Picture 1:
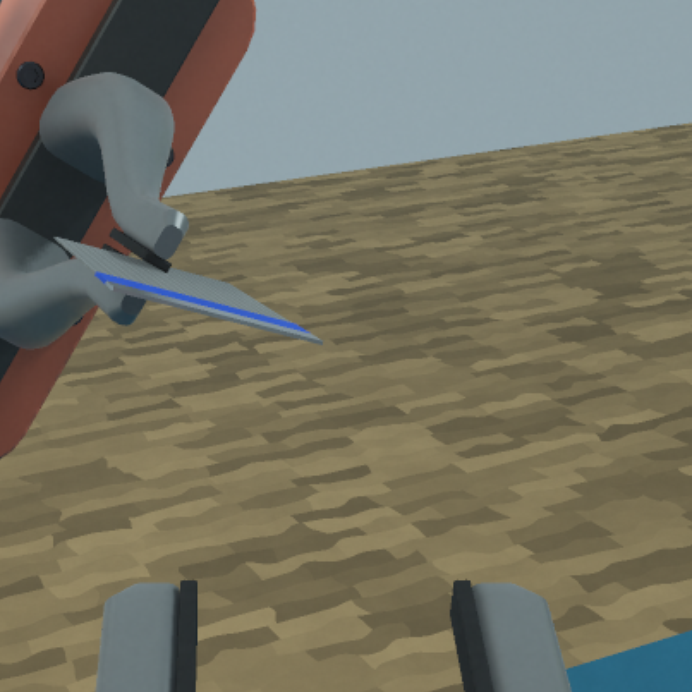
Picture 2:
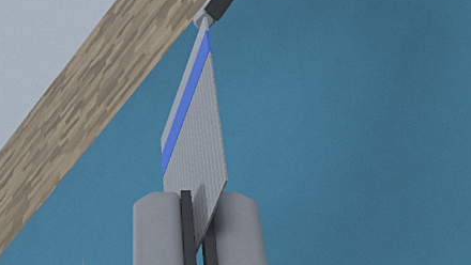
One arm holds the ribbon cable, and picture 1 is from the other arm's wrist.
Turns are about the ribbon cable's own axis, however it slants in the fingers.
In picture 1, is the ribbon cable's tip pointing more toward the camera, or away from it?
Toward
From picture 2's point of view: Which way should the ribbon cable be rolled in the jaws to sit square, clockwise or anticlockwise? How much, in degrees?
Anticlockwise, 14°
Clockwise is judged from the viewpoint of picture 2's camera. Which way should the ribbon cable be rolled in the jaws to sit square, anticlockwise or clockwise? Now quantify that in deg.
Anticlockwise, 14°
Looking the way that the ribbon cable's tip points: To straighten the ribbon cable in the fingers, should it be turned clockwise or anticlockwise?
Anticlockwise
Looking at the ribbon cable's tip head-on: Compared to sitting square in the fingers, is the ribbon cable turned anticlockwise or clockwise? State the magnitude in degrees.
Anticlockwise, 14°
